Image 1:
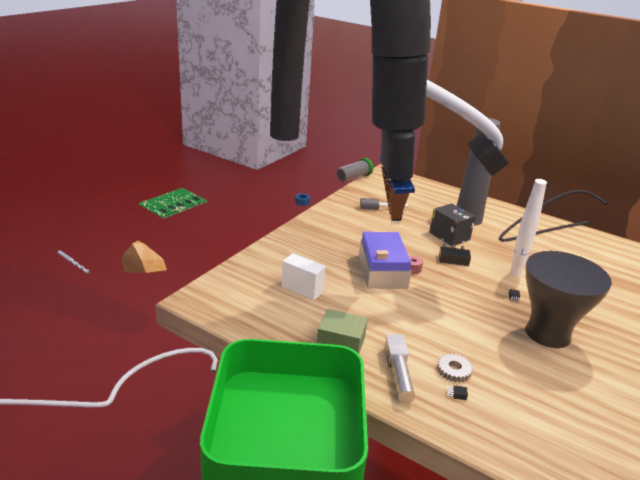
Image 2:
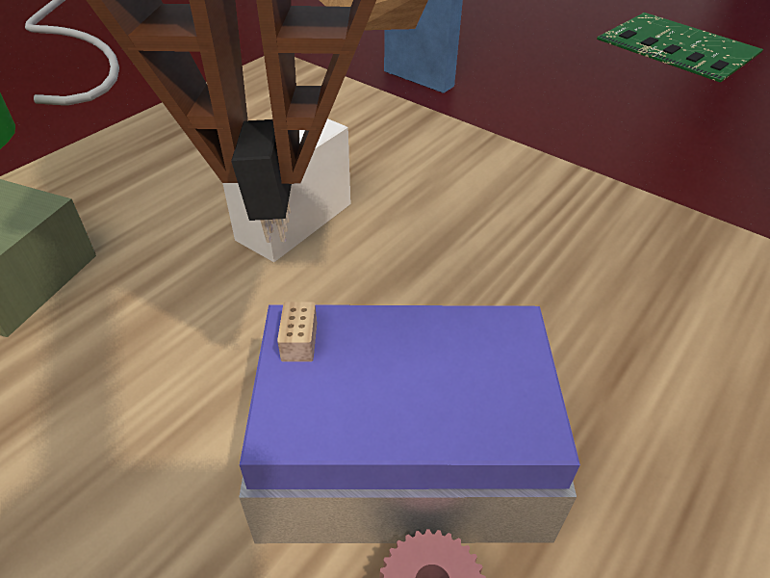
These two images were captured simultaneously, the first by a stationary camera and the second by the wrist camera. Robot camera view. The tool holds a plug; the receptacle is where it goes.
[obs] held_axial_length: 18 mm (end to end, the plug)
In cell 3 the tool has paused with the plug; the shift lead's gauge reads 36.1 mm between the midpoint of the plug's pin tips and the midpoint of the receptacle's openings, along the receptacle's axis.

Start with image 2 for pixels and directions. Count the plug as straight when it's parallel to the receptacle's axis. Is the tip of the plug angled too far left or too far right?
Too far right

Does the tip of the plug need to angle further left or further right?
Further left

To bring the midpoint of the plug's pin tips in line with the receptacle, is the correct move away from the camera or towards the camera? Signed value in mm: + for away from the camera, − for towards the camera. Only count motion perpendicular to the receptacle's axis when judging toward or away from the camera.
+9.7

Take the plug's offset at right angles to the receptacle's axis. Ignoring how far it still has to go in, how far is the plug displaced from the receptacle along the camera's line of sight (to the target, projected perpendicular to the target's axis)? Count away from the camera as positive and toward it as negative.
-9.7 mm

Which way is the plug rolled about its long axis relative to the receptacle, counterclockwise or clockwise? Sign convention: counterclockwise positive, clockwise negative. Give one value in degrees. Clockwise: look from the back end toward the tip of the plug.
0

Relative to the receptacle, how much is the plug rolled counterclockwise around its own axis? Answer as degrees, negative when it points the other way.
0
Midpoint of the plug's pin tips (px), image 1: [394, 224]
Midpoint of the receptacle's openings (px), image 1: [382, 252]
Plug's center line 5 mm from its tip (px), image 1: [395, 220]
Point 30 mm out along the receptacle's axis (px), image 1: [385, 229]
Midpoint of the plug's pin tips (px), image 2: [278, 226]
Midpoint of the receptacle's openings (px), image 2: [296, 321]
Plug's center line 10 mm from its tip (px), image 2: [267, 180]
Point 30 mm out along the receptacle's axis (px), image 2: [283, 219]
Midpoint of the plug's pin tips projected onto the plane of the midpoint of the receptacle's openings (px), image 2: [297, 354]
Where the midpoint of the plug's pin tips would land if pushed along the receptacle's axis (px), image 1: [390, 252]

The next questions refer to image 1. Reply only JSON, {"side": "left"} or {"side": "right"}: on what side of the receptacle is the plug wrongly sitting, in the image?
{"side": "right"}

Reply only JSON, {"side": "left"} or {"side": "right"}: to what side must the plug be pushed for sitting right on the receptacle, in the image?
{"side": "left"}

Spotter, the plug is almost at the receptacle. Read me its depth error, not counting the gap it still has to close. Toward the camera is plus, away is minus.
-3.5 mm

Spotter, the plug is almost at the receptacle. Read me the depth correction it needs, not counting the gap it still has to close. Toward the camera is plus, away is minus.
+3.5 mm
